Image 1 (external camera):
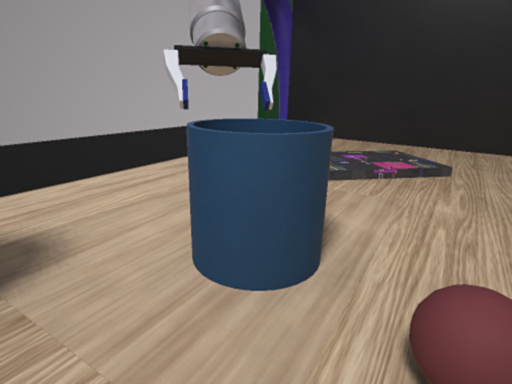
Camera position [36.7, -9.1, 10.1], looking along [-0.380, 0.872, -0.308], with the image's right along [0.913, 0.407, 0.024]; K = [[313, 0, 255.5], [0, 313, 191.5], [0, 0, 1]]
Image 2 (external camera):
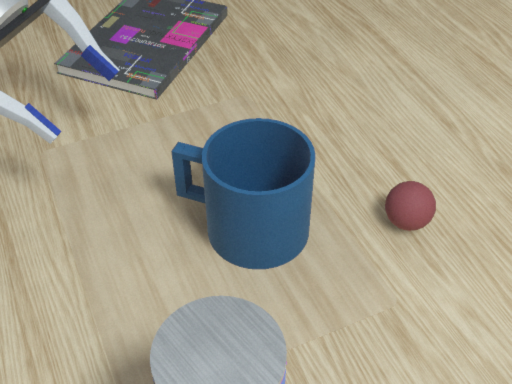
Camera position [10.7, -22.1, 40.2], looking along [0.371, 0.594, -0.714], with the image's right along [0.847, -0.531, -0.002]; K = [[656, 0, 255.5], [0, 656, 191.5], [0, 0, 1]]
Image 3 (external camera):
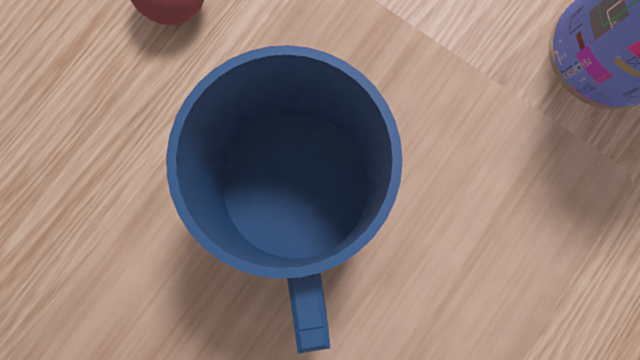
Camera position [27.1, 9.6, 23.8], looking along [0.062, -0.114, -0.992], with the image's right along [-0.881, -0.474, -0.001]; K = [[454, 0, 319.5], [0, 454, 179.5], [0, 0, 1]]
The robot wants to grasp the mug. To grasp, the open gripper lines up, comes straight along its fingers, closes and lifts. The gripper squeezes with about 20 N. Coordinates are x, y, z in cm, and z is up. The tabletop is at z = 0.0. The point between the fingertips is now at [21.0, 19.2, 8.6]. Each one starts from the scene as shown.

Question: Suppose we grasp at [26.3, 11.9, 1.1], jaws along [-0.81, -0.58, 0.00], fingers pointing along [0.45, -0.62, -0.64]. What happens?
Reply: It's held firmly, and lifts cleanly.

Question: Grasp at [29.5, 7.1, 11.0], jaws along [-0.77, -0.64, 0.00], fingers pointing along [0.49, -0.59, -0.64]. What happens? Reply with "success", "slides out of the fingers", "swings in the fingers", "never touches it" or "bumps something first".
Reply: never touches it

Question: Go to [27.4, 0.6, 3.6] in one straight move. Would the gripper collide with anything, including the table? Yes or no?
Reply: Yes

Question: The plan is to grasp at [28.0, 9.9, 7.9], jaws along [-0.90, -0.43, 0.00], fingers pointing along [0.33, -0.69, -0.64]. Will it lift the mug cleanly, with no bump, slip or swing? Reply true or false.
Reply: false

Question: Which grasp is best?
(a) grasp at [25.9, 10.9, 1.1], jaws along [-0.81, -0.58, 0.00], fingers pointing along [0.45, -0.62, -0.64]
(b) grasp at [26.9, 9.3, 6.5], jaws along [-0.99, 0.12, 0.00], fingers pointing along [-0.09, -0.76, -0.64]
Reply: (a)

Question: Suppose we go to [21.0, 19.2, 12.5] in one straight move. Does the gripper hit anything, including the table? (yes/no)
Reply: no
